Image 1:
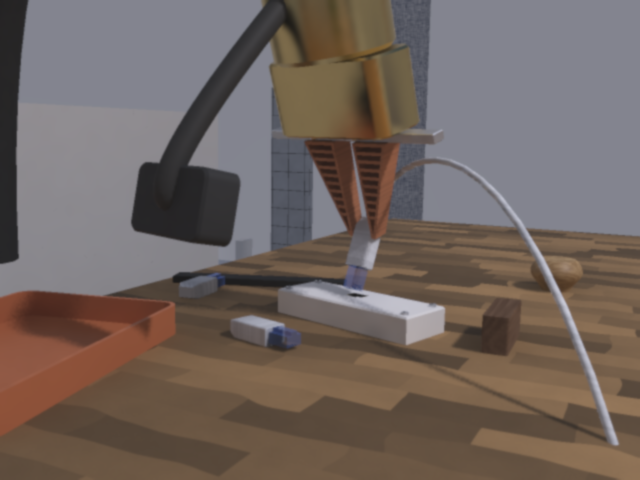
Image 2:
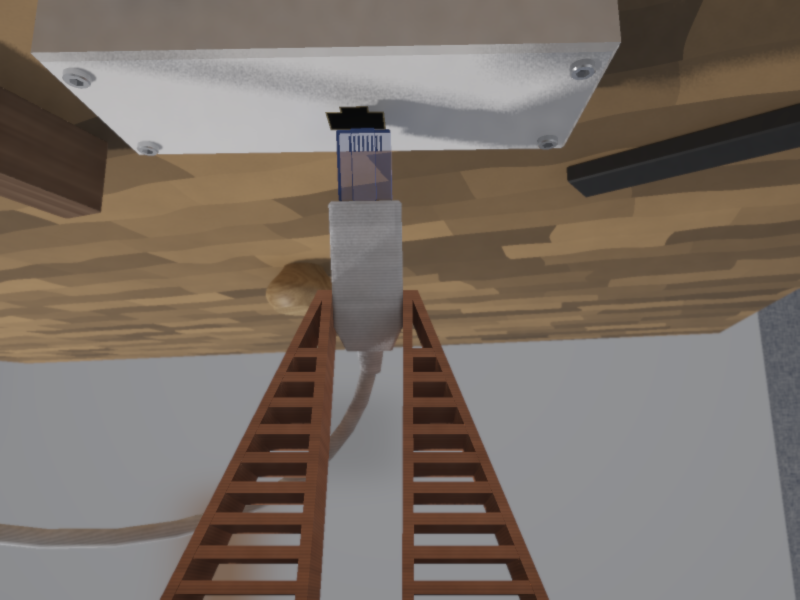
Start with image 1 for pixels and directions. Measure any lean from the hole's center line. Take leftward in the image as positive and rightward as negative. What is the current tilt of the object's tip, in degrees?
13°
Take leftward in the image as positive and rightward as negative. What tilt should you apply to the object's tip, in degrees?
-13°
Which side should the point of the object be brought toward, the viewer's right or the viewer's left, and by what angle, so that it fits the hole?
The viewer's right, 13°
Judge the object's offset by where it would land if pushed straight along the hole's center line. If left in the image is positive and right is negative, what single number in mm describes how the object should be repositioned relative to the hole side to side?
-3.4 mm
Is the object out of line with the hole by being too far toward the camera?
Yes
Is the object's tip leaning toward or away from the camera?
It's leaning toward the camera.
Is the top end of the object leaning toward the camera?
No
